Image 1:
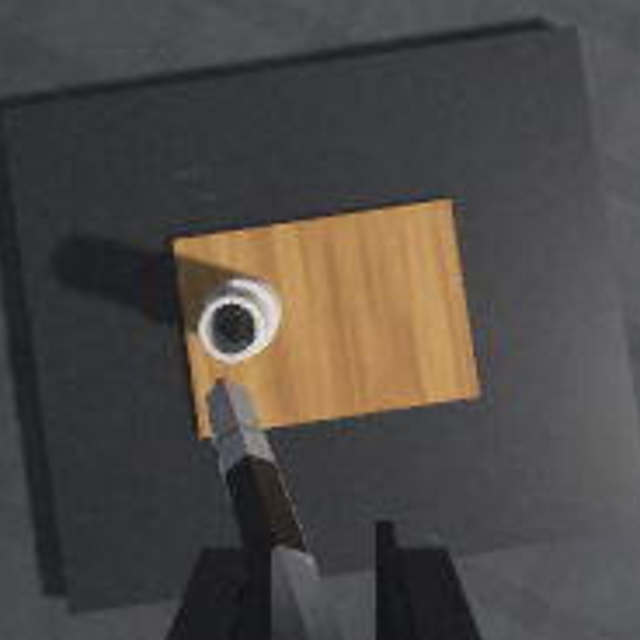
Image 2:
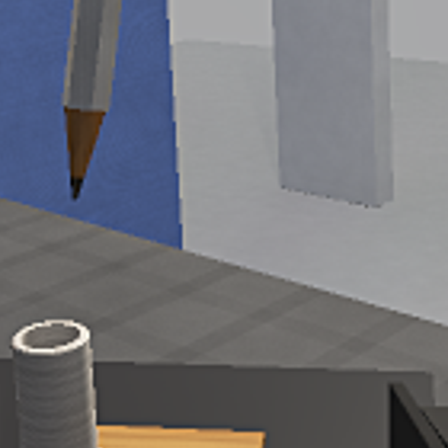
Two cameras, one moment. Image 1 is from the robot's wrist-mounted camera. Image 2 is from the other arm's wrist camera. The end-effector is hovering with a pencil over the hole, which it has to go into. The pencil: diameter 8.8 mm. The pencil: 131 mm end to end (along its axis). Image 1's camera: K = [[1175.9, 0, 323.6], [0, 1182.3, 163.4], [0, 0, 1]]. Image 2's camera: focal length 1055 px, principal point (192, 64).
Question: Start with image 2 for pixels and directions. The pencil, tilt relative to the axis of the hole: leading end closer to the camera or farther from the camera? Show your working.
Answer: If it were straight, the pencil would be seen about 73° from end-on
It's seen about 79° from end-on
Its tail end leans 79 - 73 = 6° farther from the camera, so its leading end points closer to the camera
Answer: closer

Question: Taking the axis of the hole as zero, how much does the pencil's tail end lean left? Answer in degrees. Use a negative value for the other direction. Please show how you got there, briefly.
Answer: Leading end at (74, 199)
30 mm back along its center line: (94, 32)
If it were straight, that would be at (61, 32)
The difference has a component of 33.2 px right
At about 5.74 px/mm, that's 33.2 / 5.74 = 5.8 mm
Its tail end leans asin(5.8 / 30) = 11° that way, so its leading end points left
Answer: -11

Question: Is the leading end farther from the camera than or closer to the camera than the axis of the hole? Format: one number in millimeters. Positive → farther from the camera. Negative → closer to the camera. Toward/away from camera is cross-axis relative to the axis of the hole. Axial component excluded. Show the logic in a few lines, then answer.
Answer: Leading end at (74, 199), hole at (50, 336)
Gap along the axis ≈ 26.6 mm
Pushed straight in, it lands at (85, 339)
Its miss has a component of 7.7 px closer to the camera
Scale that way ≈ 2.26 px/mm
Offset = 7.7 / 2.26 = 3.4 mm
Answer: -3.4
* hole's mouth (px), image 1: (231, 329)
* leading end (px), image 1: (220, 379)
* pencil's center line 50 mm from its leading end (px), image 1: (247, 466)
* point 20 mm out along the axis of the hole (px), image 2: (41, 232)
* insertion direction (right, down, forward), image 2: [0.06, 0.98, 0.17]
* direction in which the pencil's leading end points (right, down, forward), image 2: [-0.12, 0.99, 0.05]
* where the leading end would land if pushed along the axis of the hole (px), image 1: (230, 362)

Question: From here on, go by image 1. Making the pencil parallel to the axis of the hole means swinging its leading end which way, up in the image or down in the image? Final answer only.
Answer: down

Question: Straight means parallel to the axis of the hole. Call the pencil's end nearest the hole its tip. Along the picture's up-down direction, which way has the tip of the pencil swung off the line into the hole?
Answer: Upward

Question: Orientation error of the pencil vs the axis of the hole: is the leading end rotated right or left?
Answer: left

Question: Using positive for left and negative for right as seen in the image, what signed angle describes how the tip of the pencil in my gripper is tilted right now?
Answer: 10°
